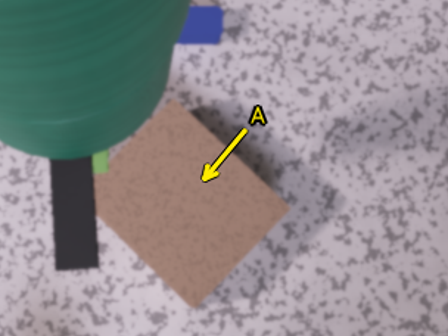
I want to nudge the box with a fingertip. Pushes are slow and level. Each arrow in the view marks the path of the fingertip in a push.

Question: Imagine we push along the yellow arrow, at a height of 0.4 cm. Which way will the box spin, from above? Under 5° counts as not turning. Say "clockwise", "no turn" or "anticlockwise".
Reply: no turn
